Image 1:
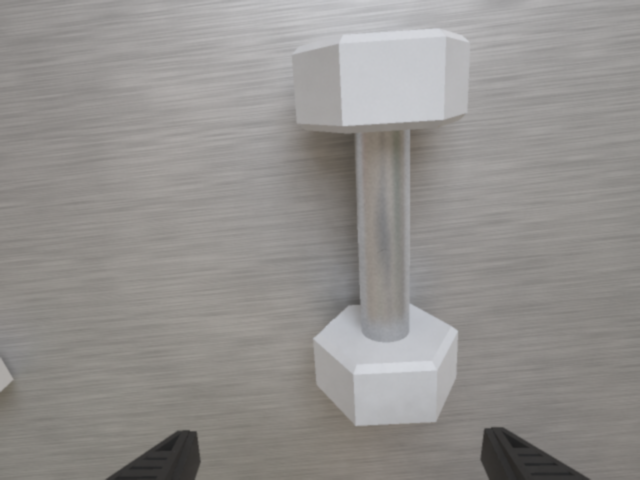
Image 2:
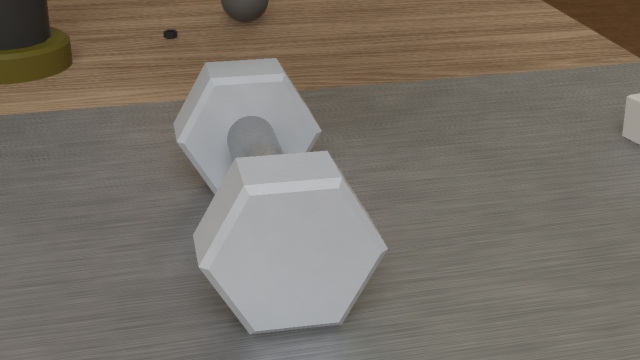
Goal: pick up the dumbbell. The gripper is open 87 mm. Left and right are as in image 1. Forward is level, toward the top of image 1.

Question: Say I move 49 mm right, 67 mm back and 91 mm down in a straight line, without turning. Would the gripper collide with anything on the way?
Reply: No
